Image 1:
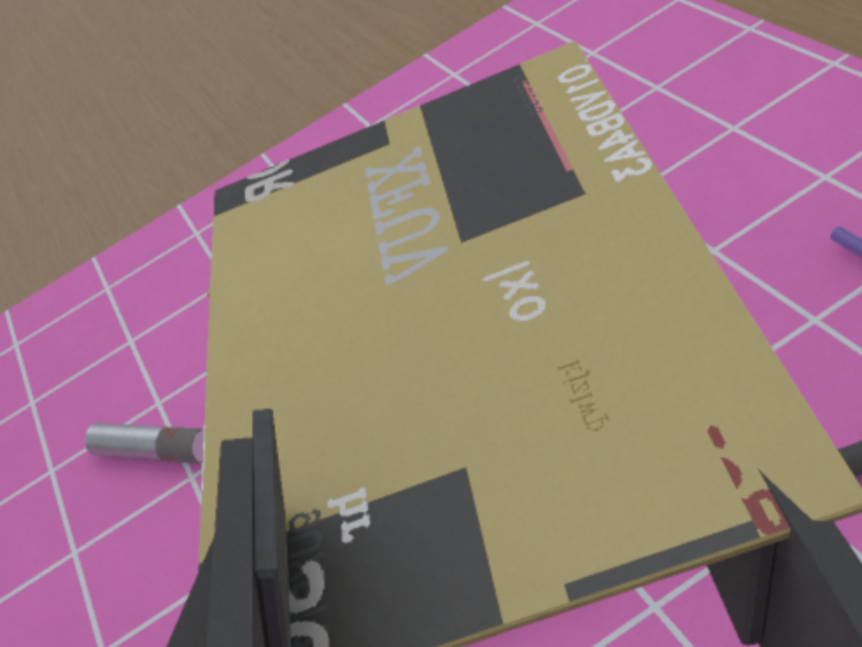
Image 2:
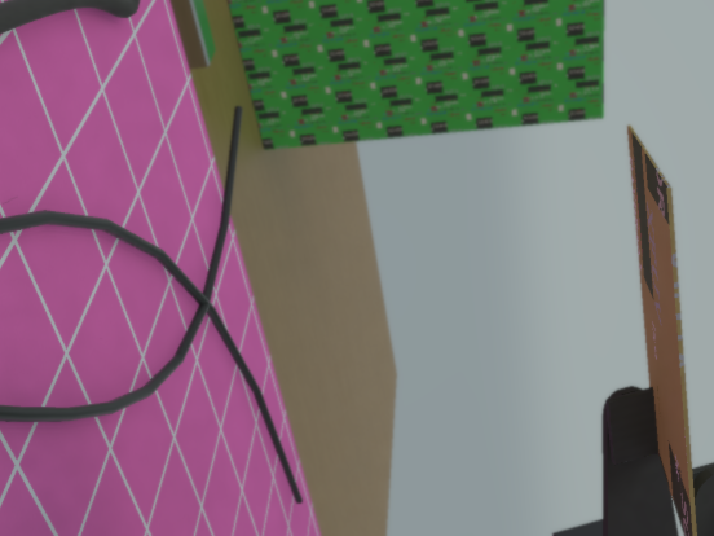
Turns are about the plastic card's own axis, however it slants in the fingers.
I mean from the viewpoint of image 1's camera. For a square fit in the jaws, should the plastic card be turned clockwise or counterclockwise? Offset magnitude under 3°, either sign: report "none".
Clockwise
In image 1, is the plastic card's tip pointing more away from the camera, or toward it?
Away
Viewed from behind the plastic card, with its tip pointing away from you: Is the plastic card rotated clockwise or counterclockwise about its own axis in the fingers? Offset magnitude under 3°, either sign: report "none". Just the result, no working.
Counterclockwise
